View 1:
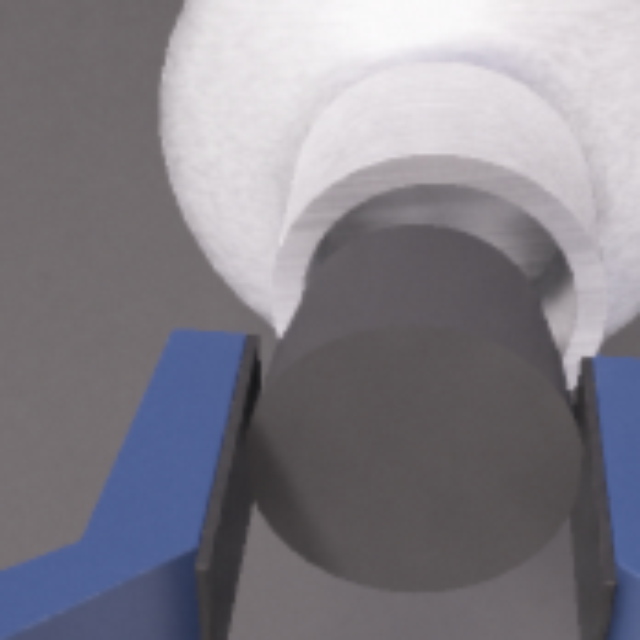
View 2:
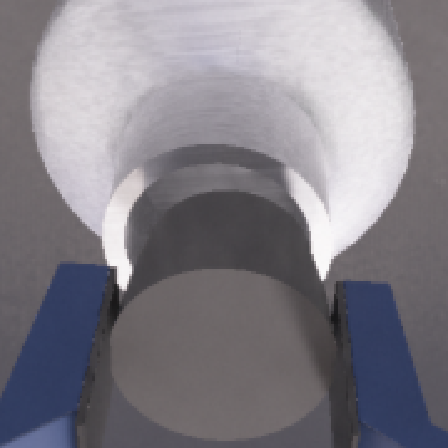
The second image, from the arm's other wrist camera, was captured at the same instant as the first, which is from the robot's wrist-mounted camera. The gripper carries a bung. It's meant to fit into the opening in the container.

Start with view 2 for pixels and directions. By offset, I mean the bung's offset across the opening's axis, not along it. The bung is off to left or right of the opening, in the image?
Right
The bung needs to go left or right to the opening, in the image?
Left
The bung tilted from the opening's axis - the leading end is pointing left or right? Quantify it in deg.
0 degrees
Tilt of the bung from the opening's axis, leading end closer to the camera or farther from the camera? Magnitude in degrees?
0 degrees
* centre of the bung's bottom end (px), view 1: (423, 333)
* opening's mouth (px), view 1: (441, 308)
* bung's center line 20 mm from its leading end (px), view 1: (417, 448)
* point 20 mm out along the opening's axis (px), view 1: (437, 417)
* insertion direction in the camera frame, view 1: [-0.09, -0.60, 0.79]
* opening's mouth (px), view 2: (219, 245)
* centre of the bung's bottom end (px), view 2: (229, 261)
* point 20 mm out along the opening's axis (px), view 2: (213, 326)
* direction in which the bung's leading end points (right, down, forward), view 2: [-0.08, -0.65, 0.76]
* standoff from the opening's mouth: 4.6 mm
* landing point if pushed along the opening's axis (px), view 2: (230, 244)
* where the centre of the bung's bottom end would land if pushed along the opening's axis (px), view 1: (424, 310)
